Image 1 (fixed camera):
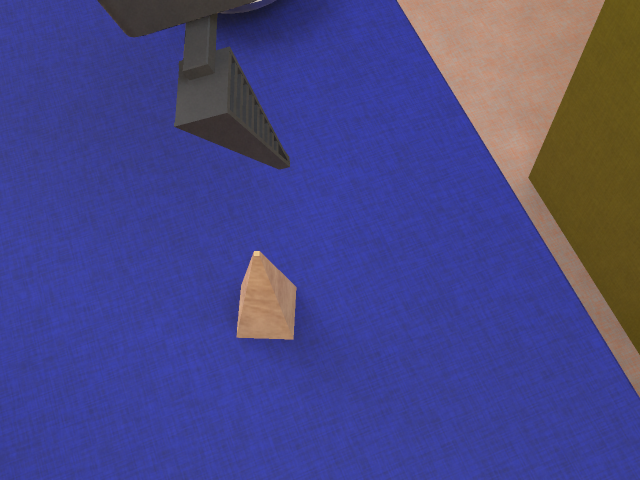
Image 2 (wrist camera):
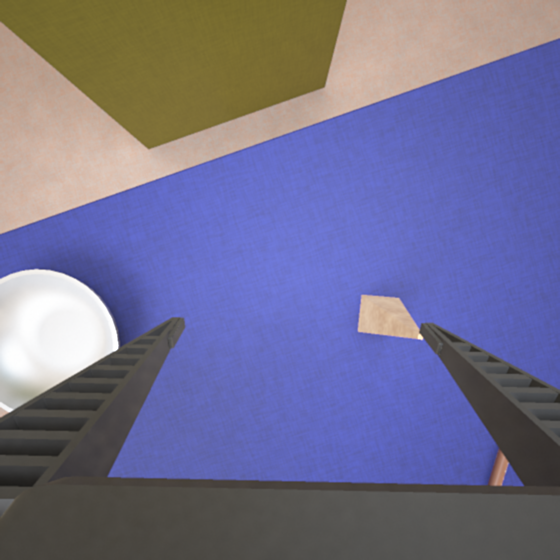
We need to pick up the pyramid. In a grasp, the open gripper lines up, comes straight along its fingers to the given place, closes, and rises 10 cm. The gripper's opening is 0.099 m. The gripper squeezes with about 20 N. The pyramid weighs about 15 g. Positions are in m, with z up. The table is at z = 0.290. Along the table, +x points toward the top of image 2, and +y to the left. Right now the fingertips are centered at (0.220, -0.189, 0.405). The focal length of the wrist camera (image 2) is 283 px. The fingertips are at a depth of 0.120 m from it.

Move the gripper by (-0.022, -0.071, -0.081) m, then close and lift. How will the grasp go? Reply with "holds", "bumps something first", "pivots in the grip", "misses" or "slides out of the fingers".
holds
